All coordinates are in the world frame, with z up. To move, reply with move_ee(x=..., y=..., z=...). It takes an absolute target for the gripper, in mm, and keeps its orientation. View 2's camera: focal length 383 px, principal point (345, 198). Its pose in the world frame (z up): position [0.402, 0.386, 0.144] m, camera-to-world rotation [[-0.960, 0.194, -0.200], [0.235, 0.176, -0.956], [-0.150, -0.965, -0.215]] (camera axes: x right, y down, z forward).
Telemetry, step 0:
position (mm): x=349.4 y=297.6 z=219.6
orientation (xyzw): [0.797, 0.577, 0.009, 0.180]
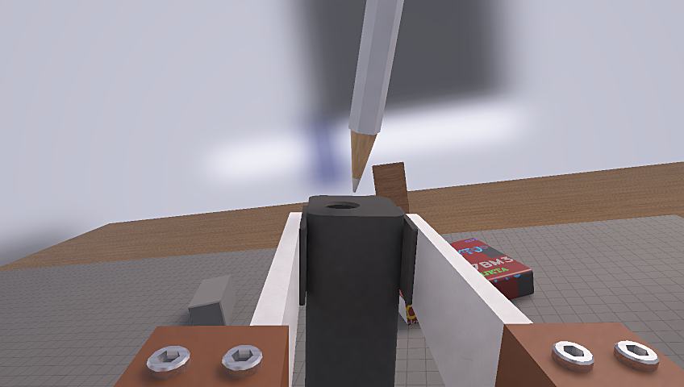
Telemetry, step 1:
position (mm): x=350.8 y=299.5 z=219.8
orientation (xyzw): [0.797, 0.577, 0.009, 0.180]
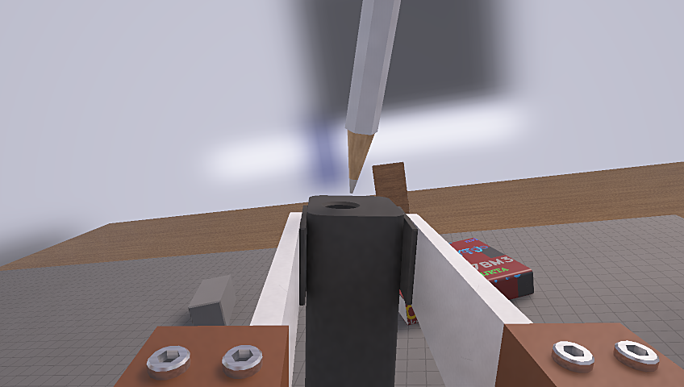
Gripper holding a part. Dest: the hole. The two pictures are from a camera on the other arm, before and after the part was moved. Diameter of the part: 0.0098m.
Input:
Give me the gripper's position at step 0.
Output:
x=349.4 y=297.6 z=219.6
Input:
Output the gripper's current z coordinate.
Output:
219.8
